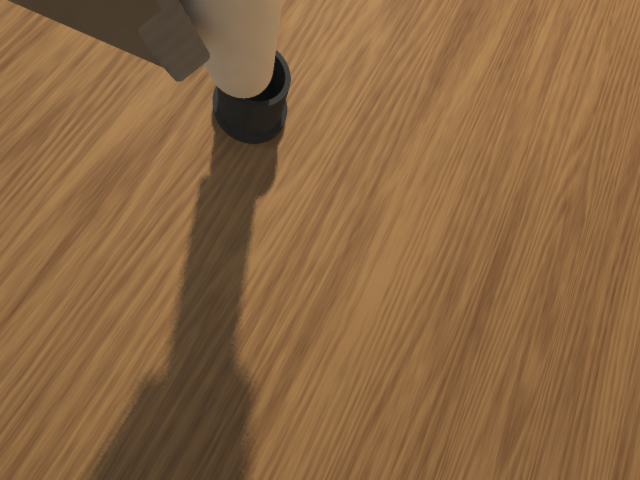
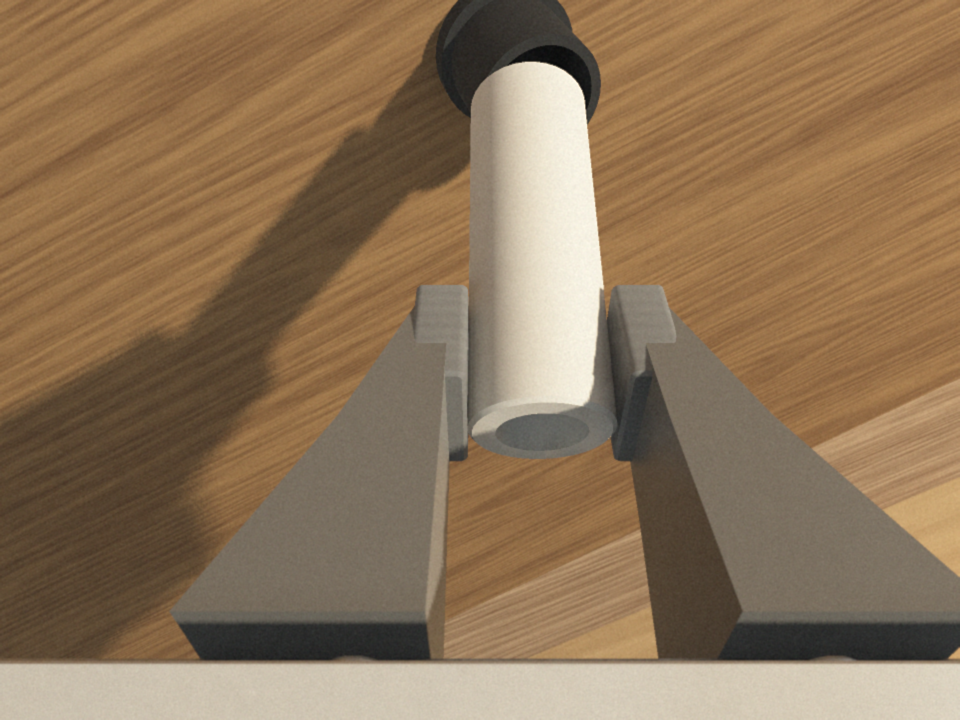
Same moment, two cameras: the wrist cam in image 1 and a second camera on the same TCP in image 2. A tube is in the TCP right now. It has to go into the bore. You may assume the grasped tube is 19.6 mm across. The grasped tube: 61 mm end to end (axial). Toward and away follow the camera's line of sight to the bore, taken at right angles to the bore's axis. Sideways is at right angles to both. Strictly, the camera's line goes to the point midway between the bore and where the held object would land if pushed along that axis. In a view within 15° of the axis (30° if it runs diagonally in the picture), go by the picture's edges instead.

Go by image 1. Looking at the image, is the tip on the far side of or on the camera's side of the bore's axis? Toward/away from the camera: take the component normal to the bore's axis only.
Camera's side
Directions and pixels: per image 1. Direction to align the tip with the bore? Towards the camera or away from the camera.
Away
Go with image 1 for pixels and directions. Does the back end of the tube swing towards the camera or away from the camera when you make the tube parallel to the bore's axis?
Away
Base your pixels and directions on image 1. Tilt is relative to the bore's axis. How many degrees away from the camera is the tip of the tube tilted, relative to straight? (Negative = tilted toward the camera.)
22°
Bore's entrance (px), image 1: (254, 72)
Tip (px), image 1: (240, 62)
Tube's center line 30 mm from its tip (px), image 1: (230, 13)
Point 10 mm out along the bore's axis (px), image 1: (257, 49)
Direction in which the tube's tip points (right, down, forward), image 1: [-0.19, -0.23, 0.96]
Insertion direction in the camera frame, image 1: [-0.28, 0.14, 0.95]
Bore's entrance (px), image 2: (540, 100)
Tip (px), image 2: (527, 111)
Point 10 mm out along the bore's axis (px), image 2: (561, 127)
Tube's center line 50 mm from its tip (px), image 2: (538, 363)
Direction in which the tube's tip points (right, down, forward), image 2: [0.00, -0.88, 0.48]
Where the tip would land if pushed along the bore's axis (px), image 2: (516, 96)
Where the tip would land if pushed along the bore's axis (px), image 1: (239, 74)
